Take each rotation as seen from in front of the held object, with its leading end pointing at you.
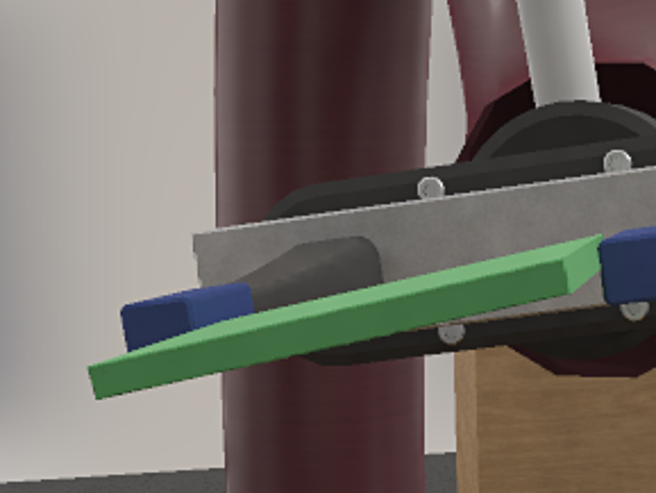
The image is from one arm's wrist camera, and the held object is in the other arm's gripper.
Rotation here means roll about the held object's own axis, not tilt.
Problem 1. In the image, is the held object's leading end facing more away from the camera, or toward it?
toward

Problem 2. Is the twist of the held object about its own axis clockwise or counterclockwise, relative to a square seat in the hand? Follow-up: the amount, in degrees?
counterclockwise, 5.0 degrees
